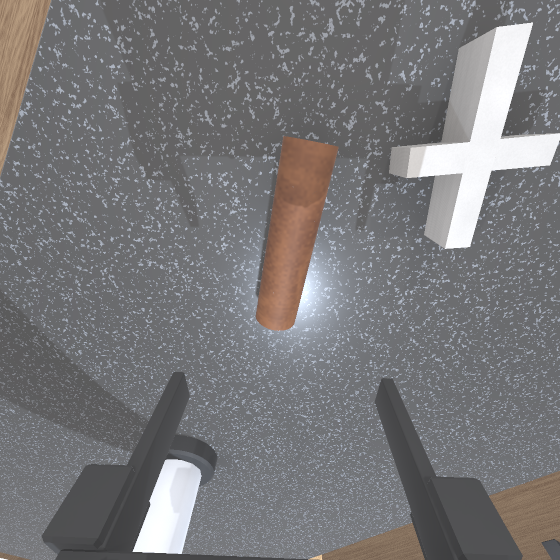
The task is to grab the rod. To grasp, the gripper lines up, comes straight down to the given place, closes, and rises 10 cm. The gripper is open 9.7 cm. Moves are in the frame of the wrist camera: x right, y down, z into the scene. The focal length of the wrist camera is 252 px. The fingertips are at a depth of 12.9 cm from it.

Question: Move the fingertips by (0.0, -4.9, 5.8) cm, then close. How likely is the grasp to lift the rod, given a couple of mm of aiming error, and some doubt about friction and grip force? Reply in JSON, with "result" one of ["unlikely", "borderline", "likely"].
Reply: {"result": "borderline"}

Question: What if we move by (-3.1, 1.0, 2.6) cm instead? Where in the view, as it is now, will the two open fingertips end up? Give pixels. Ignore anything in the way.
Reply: (152, 382) and (310, 387)

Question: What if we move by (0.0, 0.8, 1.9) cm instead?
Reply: (199, 384) and (364, 390)

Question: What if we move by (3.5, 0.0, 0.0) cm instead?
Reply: (255, 384) and (446, 390)

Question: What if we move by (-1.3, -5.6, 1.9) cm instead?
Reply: (176, 275) and (341, 279)

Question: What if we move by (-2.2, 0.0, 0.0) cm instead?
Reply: (145, 384) and (334, 390)

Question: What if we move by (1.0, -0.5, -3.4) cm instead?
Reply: (180, 408) and (438, 417)

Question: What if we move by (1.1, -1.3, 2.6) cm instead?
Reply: (221, 346) and (379, 350)

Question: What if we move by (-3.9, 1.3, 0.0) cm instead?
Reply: (112, 409) and (301, 415)
